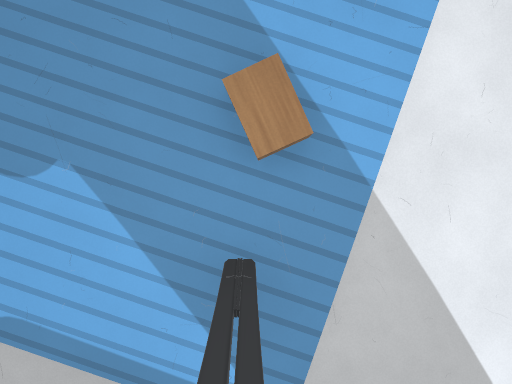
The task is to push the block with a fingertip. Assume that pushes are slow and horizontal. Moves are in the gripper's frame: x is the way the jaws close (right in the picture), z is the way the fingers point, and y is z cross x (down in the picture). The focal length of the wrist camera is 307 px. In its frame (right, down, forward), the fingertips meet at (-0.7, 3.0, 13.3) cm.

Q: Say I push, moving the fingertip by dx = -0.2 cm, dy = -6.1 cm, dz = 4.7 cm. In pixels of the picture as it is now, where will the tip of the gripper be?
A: (235, 80)

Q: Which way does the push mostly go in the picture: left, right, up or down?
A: up

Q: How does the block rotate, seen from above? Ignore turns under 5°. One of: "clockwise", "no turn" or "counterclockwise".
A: clockwise

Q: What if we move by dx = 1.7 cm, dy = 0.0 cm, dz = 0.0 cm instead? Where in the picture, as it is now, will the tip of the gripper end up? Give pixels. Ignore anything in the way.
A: (280, 263)
